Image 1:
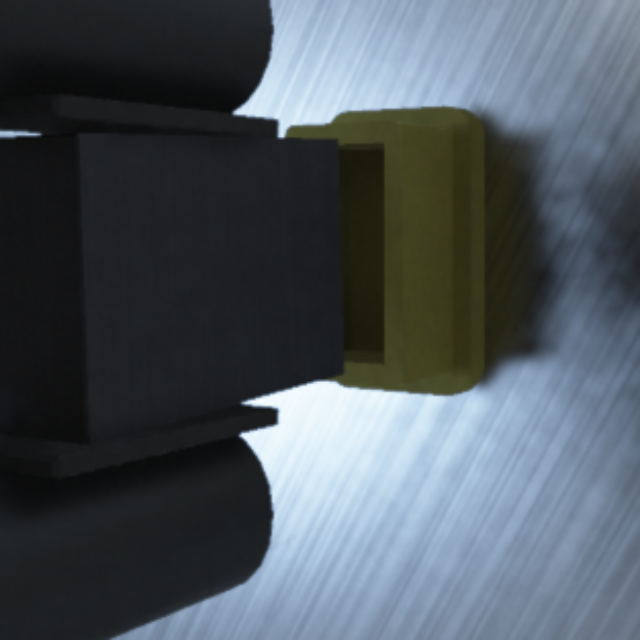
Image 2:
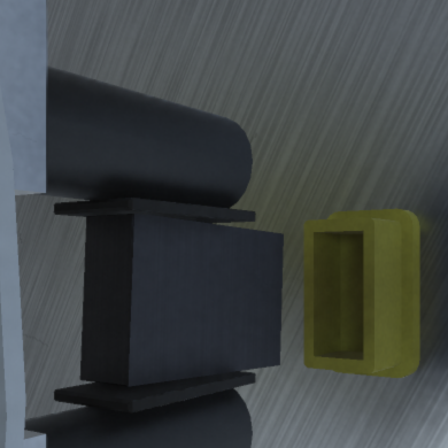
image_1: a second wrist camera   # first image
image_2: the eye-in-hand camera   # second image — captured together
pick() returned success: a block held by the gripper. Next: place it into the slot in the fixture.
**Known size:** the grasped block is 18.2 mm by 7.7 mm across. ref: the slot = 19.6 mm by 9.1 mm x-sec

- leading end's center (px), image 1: [302, 256]
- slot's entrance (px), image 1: [341, 252]
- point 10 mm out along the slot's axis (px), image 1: [271, 256]
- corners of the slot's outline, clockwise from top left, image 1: [301, 145], [383, 142], [383, 364], [301, 358]
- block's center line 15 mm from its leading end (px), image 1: [167, 272]
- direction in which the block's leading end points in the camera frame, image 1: [0.47, -0.04, 0.88]
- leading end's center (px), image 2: [260, 298]
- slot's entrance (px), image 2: [337, 294]
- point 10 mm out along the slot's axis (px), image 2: [299, 297]
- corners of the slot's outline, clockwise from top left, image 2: [313, 232], [363, 230], [363, 360], [313, 356]
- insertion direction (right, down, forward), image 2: [0.49, 0.00, 0.87]
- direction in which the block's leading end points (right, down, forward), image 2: [0.49, 0.04, 0.87]
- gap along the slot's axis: 12.4 mm
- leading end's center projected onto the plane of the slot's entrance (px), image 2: [311, 295]
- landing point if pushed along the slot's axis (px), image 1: [388, 251]

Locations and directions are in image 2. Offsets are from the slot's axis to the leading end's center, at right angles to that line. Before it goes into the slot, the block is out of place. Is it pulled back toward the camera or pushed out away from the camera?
Pushed out

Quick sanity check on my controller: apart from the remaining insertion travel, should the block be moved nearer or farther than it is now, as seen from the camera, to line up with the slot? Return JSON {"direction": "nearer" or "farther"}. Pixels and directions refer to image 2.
{"direction": "nearer"}

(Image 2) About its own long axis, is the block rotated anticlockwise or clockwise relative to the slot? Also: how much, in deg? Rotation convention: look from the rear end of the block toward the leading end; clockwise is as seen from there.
0°

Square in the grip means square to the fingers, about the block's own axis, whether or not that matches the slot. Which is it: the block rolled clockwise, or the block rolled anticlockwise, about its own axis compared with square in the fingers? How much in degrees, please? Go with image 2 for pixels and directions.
0°

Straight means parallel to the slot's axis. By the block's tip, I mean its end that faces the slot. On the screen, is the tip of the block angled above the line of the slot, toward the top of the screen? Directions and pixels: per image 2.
No

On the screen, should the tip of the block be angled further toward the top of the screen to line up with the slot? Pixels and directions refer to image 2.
Yes

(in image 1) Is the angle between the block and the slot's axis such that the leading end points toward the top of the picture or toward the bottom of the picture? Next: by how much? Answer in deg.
3° up
